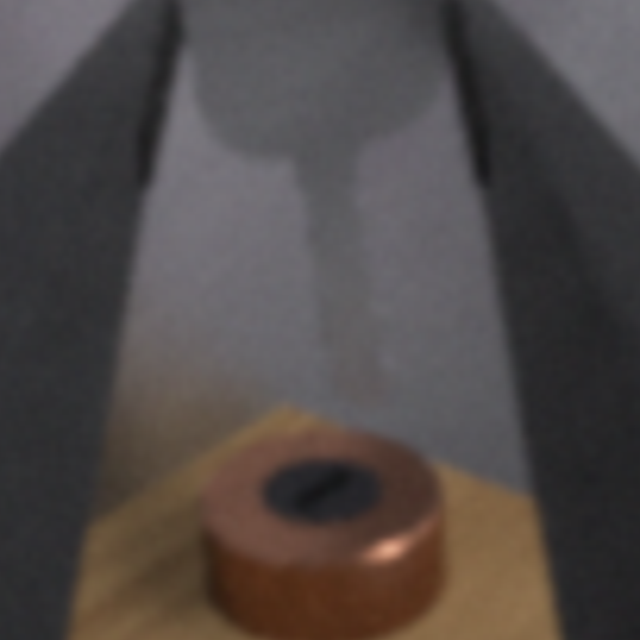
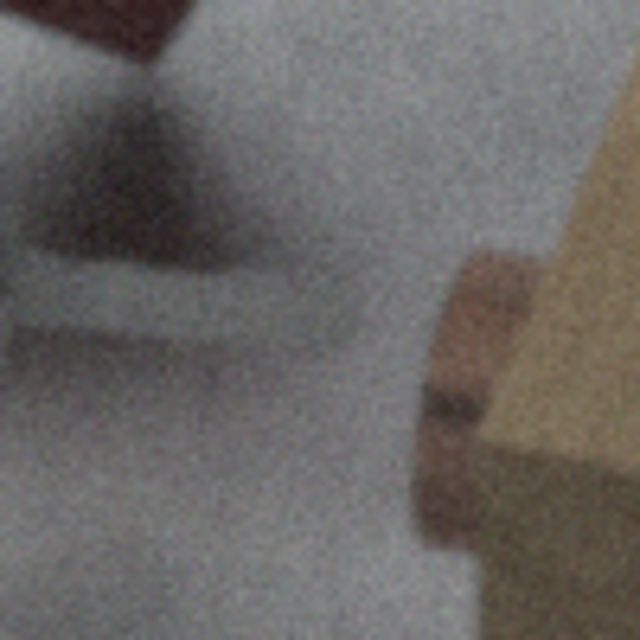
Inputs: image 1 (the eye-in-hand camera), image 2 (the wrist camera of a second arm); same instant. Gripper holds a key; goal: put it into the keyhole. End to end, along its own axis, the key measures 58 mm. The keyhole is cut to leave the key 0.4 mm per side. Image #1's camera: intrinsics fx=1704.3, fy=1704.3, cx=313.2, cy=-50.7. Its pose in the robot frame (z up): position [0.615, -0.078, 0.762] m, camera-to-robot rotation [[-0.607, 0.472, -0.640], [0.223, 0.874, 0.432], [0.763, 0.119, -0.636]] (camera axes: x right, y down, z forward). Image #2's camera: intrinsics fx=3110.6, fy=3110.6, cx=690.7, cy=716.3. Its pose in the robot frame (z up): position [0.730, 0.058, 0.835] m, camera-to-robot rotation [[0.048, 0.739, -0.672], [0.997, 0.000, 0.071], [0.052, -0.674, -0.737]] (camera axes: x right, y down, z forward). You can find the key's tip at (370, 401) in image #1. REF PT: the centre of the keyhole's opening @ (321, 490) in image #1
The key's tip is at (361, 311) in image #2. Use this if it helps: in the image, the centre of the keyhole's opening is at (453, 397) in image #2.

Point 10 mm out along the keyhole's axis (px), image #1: (317, 409)
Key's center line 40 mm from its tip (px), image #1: (321, 73)
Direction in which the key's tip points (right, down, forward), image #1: [0.14, 0.93, 0.34]
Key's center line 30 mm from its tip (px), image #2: (31, 279)
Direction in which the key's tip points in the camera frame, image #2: [0.99, 0.10, -0.02]
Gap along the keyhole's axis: 9.9 mm
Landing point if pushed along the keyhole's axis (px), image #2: (468, 332)
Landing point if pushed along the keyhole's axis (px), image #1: (374, 481)
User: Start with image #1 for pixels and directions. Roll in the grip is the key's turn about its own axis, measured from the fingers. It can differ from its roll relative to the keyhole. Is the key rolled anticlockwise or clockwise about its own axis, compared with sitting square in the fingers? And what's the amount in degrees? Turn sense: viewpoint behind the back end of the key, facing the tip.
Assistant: Unclear from this view: probably between 10.0 degrees clockwise and 28.0 degrees anticlockwise. A closer look or another angle would help.
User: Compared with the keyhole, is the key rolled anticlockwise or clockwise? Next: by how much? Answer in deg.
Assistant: Can't tell exactly from this view: somewhere between 51.0 degrees clockwise and 13.0 degrees clockwise. A closer look or another angle would help.
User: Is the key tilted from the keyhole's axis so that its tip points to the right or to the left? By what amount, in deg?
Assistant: Right, 5.1 degrees
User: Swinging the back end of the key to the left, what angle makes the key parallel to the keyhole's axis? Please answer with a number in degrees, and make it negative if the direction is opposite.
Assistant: -5.1
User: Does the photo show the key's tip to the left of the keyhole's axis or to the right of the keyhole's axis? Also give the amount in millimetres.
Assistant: Right, 5.9 mm
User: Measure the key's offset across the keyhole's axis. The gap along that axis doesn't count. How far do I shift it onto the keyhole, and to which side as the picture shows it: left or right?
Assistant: 5.9 mm to the left
